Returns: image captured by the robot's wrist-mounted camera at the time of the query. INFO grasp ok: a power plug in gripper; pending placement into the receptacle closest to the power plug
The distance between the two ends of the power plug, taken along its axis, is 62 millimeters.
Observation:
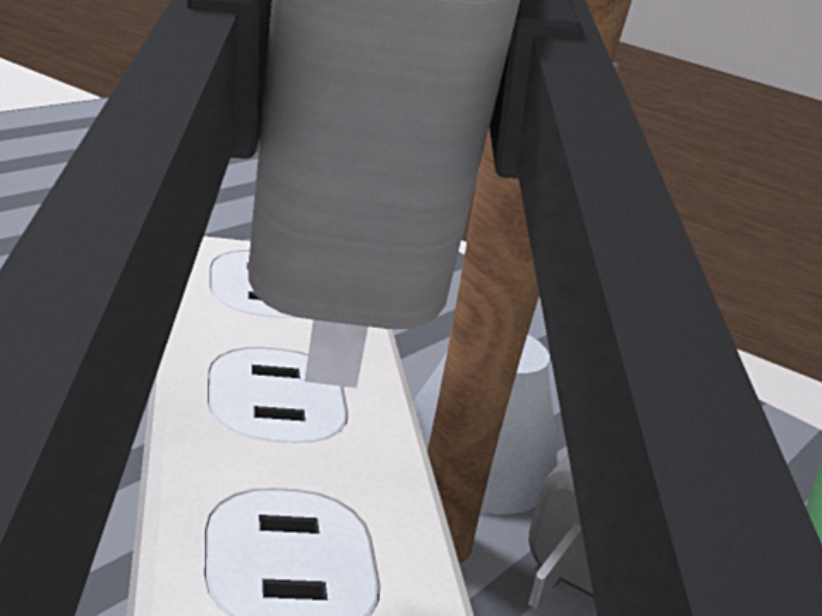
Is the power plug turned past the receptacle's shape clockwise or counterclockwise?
clockwise
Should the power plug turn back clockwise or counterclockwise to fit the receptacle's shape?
counterclockwise
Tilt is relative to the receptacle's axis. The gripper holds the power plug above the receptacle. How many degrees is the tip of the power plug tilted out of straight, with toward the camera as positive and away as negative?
-20°
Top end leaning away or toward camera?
toward
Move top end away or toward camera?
away
